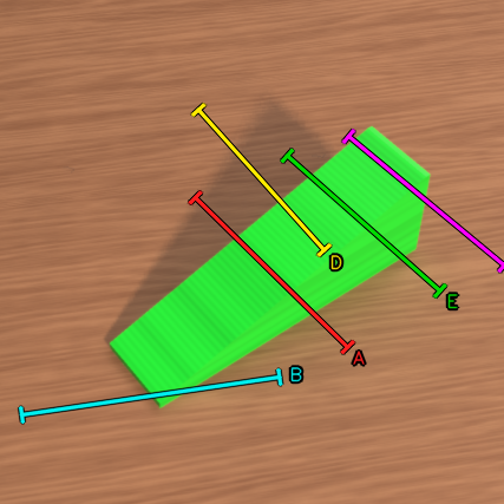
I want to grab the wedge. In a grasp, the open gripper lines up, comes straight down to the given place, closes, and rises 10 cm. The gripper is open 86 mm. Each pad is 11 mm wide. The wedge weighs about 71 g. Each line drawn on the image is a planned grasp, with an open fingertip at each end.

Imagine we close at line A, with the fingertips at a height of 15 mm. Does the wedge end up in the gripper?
Yes
